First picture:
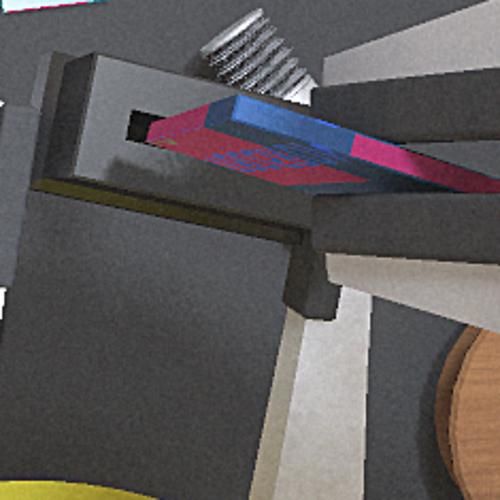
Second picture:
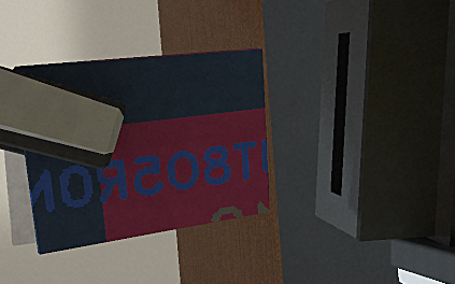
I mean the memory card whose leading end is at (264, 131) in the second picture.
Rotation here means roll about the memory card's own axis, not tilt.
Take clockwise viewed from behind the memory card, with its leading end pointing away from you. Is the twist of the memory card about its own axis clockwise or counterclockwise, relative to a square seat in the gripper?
Clockwise
